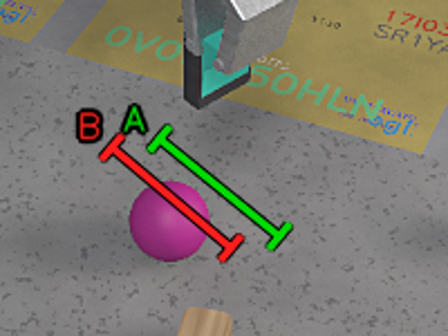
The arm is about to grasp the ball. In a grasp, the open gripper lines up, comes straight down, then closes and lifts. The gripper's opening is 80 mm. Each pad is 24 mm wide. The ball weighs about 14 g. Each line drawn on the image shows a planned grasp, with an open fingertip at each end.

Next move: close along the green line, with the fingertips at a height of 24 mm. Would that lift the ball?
No
